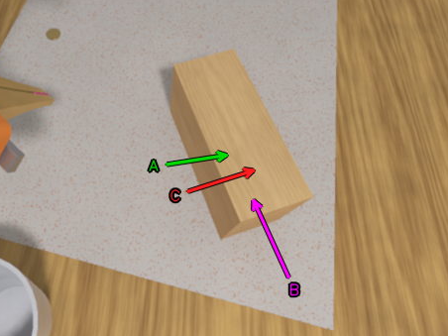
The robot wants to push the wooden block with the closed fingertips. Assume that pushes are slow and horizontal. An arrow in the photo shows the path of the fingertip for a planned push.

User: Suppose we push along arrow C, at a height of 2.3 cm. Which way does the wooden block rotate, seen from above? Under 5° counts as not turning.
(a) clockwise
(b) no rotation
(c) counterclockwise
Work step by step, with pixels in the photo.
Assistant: The push goes from (188, 191) to (252, 170).
In the photo, it goes mostly right.
The center of mass is at (227, 144). Projected to the push's height, it's at (223, 153).
The push's line passes below the center of mass.
Pushing right, below the center of mass, turns it counterclockwise.
Answer: c
